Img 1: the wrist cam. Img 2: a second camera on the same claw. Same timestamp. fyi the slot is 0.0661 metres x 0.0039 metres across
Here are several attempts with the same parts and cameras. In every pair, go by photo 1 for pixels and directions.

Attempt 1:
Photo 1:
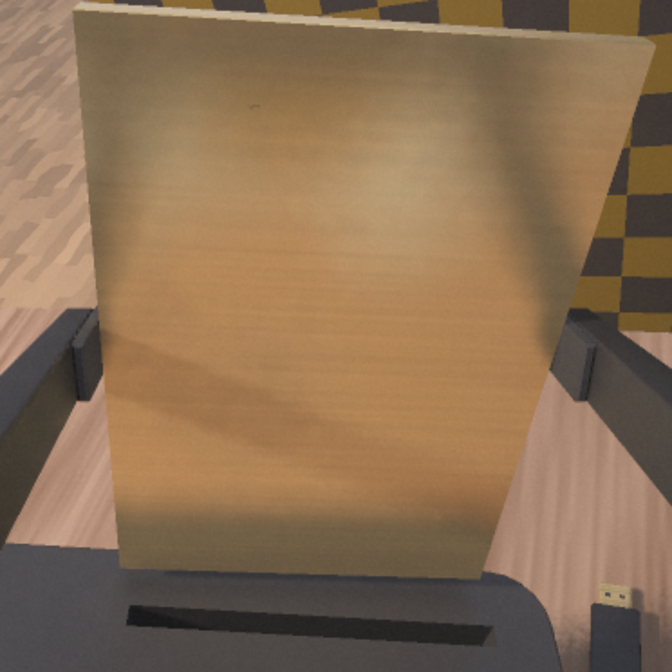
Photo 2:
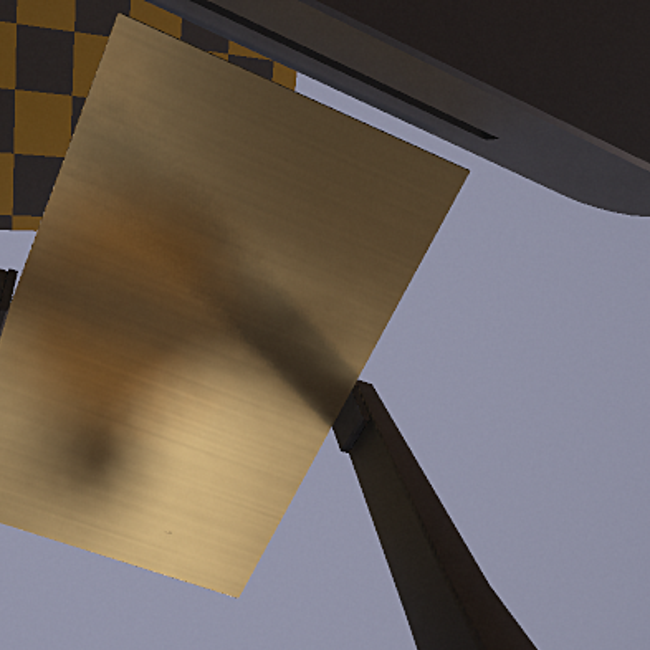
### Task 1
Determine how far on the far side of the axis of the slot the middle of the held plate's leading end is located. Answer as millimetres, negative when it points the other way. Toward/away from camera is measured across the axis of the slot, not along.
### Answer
8.7

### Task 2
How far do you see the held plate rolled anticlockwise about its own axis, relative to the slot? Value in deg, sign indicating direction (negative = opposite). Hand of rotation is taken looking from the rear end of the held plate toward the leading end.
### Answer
1.9

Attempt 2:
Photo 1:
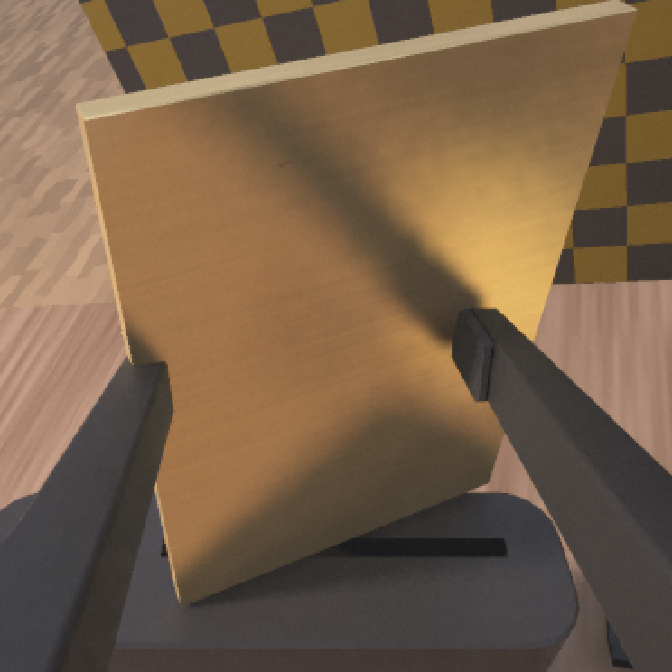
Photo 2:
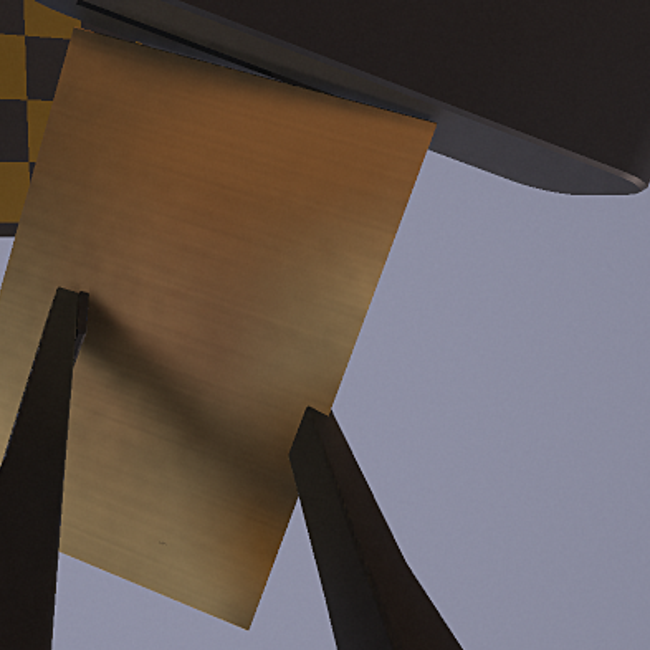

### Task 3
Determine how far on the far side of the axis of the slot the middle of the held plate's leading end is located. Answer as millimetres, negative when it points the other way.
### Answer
2.6

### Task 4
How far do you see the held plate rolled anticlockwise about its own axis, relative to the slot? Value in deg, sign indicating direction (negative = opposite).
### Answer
23.4

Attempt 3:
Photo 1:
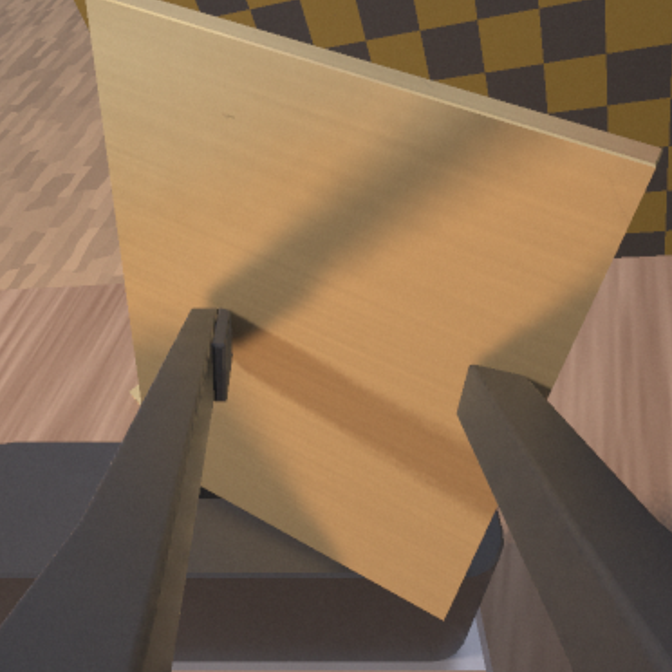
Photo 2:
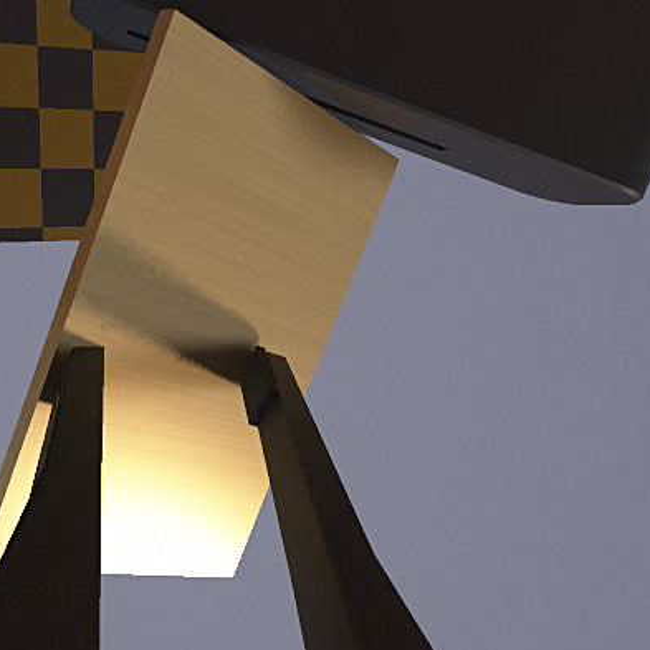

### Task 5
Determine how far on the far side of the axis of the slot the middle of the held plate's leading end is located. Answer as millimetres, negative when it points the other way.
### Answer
-9.5

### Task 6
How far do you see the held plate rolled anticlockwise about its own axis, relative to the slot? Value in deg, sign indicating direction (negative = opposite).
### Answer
-30.8

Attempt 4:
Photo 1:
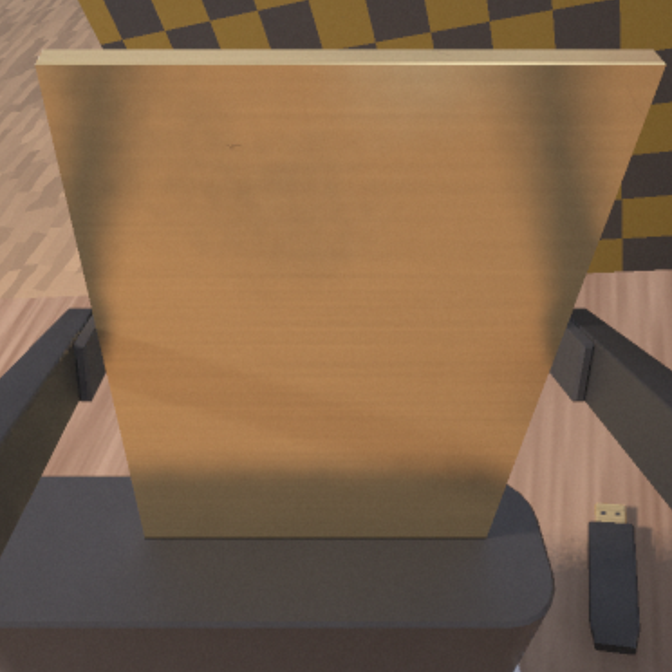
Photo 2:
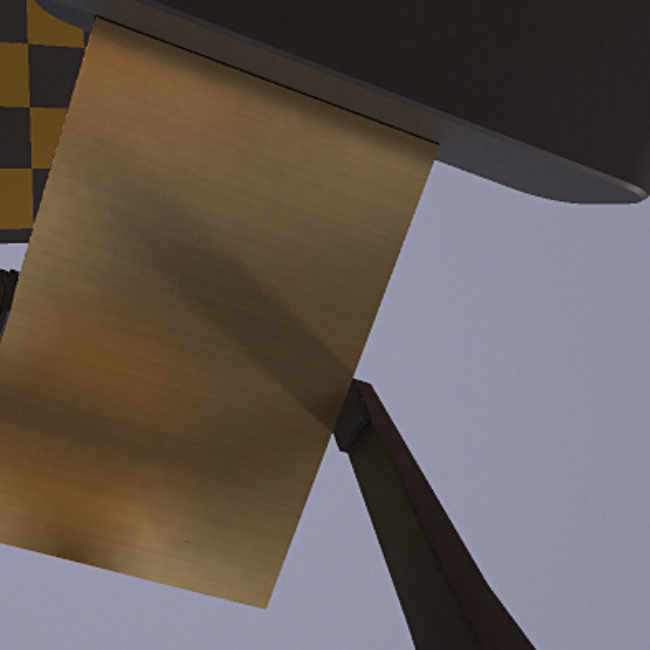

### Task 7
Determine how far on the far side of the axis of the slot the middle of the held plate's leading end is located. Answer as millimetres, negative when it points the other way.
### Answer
0.0

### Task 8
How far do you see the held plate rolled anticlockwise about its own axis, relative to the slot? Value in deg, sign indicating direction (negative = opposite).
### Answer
0.0
